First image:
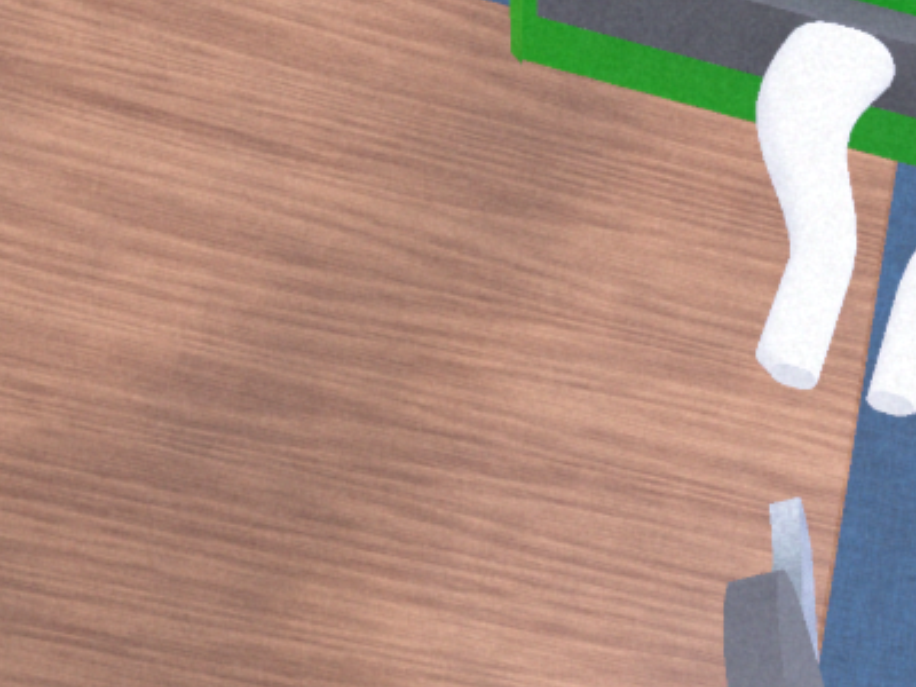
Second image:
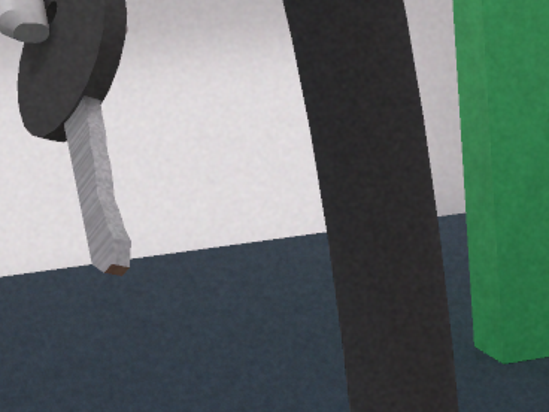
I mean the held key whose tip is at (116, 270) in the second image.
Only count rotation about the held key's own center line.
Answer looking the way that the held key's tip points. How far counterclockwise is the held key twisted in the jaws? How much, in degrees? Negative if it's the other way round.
16
